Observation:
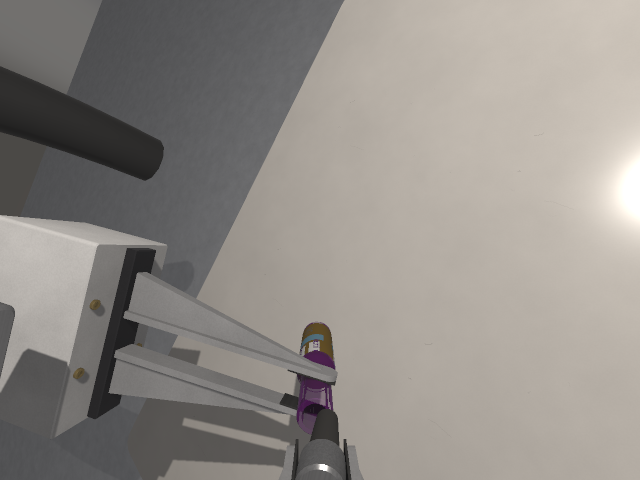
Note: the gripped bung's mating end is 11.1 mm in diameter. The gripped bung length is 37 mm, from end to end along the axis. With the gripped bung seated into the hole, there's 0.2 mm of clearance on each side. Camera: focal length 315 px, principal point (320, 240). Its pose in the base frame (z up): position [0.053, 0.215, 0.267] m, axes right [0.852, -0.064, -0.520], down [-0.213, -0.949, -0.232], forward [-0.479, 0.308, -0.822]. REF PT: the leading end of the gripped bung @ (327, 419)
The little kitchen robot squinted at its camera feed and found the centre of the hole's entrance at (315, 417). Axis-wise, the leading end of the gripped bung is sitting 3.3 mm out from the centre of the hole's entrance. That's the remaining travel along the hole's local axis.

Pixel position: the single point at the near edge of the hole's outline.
(314, 403)
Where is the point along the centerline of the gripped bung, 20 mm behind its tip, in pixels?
(323, 452)
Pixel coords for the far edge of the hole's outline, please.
(315, 430)
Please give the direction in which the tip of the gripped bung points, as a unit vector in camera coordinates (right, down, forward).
[0.09, -0.01, 1.00]
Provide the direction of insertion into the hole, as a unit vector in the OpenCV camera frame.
[0.00, -0.01, 1.00]
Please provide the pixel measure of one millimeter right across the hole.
2.4
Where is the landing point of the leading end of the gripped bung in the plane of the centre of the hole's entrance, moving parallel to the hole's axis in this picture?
(326, 415)
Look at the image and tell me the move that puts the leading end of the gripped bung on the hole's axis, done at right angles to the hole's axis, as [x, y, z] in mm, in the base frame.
[-4.4, -0.5, 2.4]
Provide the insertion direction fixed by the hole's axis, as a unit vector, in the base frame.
[-0.48, 0.32, -0.82]
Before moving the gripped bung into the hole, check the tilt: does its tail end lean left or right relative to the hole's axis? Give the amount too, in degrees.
5° left
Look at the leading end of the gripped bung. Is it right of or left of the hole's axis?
right
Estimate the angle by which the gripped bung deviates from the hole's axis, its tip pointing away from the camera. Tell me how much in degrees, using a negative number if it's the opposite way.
0
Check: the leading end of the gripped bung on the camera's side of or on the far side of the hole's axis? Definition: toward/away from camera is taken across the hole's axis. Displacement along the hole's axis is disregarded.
camera's side
